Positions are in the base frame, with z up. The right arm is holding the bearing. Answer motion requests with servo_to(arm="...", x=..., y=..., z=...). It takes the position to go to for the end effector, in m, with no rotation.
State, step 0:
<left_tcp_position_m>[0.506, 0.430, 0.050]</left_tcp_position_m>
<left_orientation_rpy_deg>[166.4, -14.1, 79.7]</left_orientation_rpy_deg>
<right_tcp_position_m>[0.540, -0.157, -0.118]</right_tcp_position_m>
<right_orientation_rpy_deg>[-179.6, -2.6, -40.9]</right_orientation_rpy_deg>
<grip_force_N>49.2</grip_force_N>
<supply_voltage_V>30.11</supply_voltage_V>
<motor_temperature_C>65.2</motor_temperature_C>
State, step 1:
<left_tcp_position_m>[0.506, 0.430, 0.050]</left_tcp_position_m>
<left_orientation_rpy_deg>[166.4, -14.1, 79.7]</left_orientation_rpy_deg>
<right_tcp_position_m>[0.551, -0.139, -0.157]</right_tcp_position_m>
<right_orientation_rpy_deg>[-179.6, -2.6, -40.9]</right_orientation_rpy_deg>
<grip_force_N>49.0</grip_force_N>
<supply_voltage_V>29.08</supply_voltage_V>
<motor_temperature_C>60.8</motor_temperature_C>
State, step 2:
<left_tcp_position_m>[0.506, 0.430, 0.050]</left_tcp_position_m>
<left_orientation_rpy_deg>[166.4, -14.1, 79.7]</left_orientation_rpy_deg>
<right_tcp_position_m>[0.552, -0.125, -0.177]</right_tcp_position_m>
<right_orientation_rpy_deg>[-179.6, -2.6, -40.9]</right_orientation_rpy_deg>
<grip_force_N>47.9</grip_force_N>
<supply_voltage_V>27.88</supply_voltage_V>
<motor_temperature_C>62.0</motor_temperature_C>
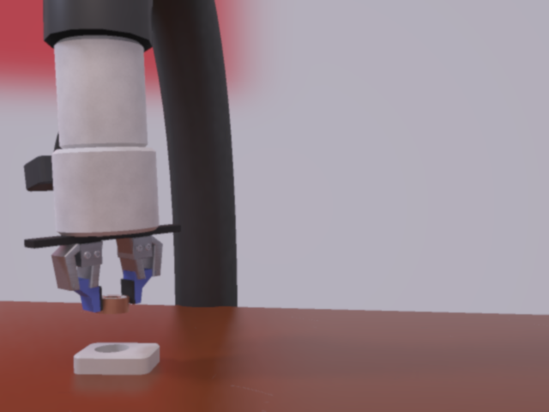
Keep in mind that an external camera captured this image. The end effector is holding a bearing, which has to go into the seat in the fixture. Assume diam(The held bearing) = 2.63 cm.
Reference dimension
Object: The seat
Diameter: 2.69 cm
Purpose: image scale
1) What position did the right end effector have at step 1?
[0.551, -0.139, -0.157]

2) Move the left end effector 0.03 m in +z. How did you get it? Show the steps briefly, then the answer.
Now at [0.506, 0.430, 0.050]
Move by [0.000, 0.000, 0.030]
x: 0.506 + 0.000 = 0.506
y: 0.430 + 0.000 = 0.430
z: 0.050 + 0.030 = 0.080
=> servo_to(arm="left", x=0.506, y=0.430, z=0.080)
